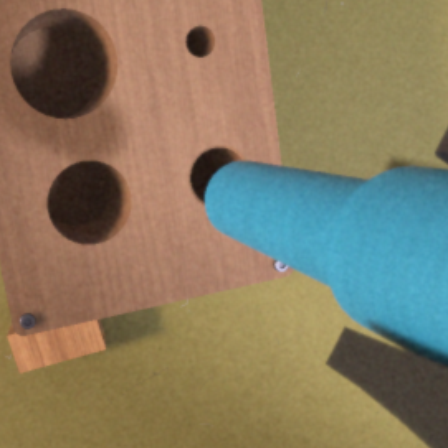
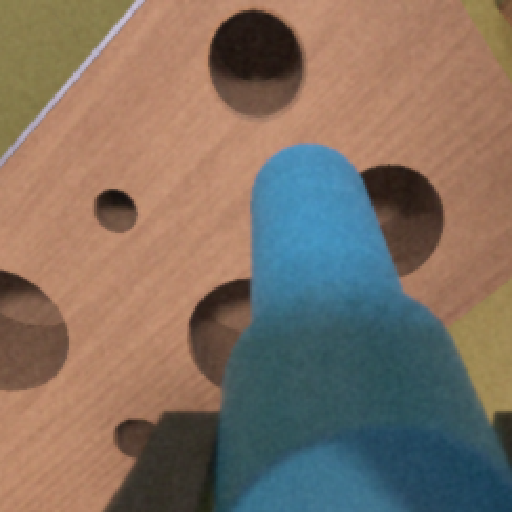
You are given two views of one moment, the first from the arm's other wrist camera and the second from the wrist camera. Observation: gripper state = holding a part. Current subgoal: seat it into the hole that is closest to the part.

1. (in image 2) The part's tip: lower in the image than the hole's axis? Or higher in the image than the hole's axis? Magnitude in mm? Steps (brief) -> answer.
Tip at [308, 201], hole at [256, 66]
Gap along the axis ≈ 55.3 mm
Pushed straight in, it lands at [294, 126]
Its miss has a component of 60.5 px toward the bottom of the picture
Scale that way ≈ 4.74 px/mm
Offset = 60.5 / 4.74 = 12.8 mm
Final answer: 12.8 mm lower

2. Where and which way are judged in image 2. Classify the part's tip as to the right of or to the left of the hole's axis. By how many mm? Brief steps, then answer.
Tip at [308, 201], hole at [256, 66]
Gap along the axis ≈ 55.3 mm
Pushed straight in, it lands at [294, 126]
Its miss has a component of 35.0 px right
Scale that way ≈ 4.28 px/mm
Offset = 35.0 / 4.28 = 8.2 mm
Final answer: 8.2 mm right

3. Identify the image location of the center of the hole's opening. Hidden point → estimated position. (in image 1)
[219, 177]

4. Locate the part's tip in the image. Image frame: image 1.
[239, 198]

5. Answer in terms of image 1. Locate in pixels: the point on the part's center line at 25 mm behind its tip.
[281, 212]

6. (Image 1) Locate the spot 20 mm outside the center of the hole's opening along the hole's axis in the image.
[241, 182]

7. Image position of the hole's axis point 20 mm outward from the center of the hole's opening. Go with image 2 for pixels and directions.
[256, 84]

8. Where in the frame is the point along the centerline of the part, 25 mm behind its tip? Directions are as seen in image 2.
[317, 253]

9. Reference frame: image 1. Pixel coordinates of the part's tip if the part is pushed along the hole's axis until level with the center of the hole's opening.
[179, 179]
